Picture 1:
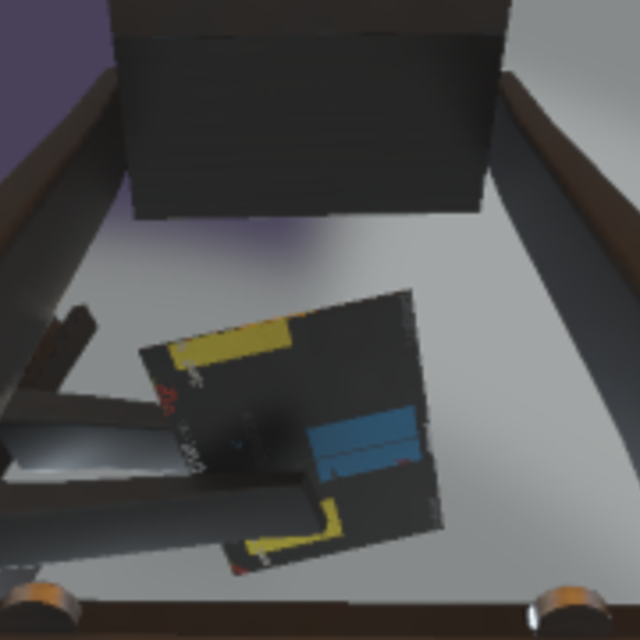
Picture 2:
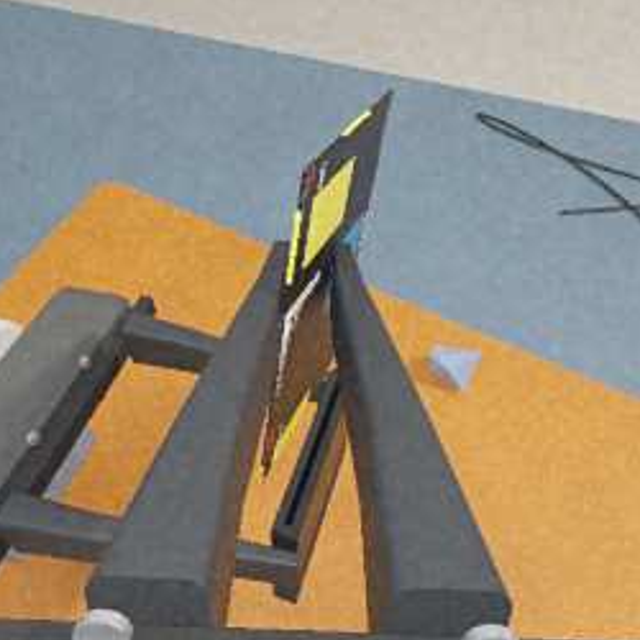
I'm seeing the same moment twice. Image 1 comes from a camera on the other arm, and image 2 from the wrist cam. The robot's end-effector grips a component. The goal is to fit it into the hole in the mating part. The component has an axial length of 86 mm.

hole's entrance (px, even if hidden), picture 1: (308, 204)
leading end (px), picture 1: (275, 319)
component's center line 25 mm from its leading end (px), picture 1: (297, 400)
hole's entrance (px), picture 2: (317, 442)
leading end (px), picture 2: (301, 411)
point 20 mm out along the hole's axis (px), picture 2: (319, 407)
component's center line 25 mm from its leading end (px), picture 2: (314, 346)
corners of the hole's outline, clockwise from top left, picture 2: (338, 374), (345, 376), (291, 526), (283, 523)
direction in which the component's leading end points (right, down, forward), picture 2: [-0.14, 0.81, 0.57]
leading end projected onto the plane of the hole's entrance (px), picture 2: (300, 456)
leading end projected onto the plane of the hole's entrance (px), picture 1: (273, 216)

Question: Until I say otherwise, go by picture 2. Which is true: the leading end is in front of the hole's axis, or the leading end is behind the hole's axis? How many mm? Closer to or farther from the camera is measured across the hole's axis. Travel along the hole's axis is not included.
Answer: 5.1 mm in front

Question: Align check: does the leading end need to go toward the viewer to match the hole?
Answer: no

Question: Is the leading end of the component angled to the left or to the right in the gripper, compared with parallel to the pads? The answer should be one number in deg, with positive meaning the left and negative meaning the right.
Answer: +6

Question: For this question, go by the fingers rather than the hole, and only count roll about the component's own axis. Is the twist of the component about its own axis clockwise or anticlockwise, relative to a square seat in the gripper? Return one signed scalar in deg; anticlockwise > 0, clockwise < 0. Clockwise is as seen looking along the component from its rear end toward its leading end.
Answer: -21

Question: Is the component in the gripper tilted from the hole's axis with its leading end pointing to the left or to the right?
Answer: left

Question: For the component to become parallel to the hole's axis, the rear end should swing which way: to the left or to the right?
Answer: left

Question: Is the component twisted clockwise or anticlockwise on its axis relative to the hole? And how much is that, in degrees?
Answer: 5 deg clockwise

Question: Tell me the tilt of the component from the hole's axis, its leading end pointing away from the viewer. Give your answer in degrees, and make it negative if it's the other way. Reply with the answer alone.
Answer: -9

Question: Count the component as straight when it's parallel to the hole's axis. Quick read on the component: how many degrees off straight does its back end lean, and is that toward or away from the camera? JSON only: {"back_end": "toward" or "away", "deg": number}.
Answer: {"back_end": "away", "deg": 9}

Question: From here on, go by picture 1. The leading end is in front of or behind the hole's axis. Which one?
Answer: in front
